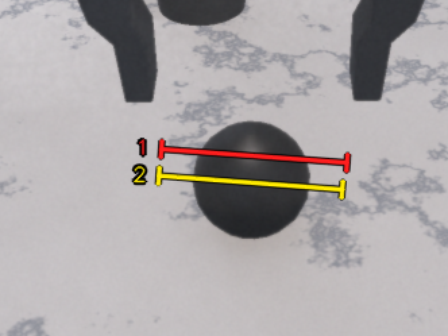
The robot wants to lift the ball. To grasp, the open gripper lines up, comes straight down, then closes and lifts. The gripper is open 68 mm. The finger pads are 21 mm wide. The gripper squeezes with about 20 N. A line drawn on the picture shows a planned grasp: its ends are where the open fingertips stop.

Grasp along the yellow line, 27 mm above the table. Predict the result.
It's held firmly, and lifts cleanly.
